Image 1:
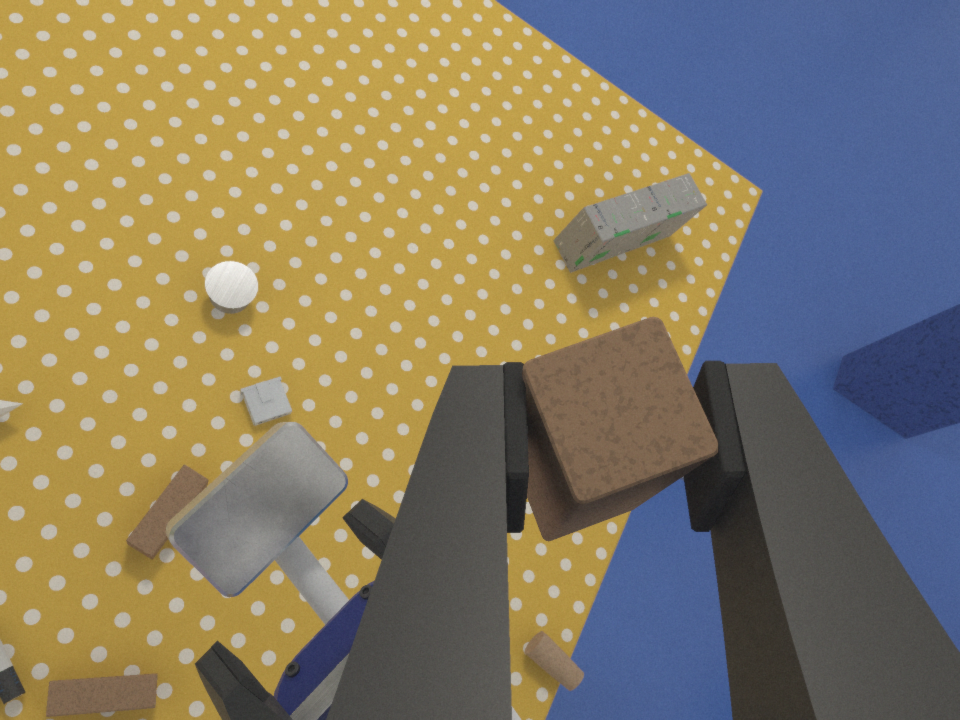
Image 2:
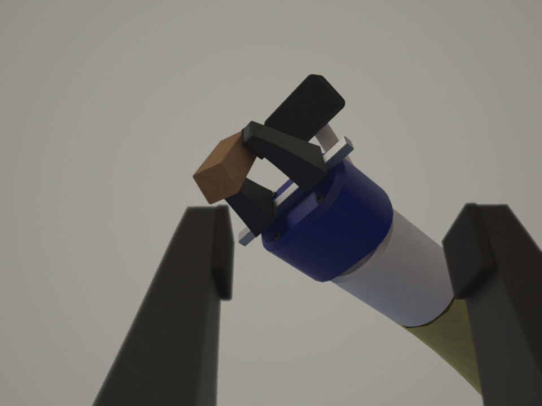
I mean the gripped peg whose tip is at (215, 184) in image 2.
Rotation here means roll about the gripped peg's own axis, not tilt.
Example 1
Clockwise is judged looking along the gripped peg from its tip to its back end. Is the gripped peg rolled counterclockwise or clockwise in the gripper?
Clockwise
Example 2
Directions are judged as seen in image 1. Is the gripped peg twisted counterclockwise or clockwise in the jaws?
Counterclockwise
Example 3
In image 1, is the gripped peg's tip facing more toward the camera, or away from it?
Away
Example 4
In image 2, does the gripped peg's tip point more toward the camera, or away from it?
Toward
